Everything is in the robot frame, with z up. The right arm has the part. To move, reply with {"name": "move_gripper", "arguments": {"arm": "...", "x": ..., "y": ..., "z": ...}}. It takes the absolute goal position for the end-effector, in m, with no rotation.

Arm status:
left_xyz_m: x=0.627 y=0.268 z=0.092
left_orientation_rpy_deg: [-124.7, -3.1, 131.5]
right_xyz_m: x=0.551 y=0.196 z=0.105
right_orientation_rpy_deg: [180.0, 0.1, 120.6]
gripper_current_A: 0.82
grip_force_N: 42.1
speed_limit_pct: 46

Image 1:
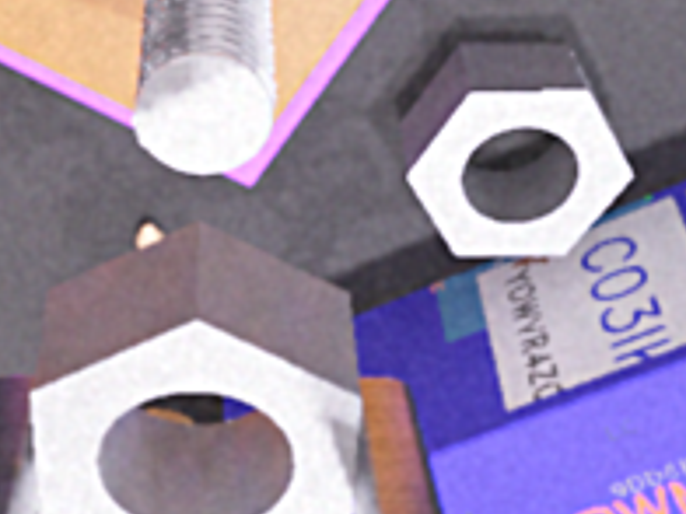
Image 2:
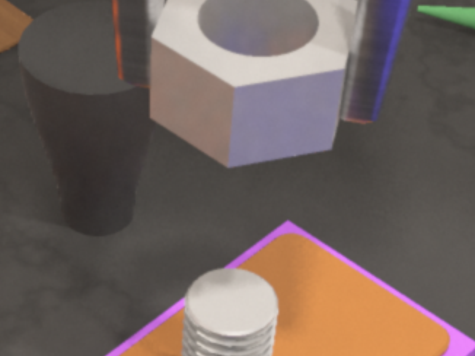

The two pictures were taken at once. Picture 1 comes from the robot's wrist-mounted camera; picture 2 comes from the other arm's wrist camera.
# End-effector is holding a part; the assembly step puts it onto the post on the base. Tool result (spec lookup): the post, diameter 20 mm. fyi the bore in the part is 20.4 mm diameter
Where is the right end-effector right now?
x=0.551 y=0.196 z=0.105
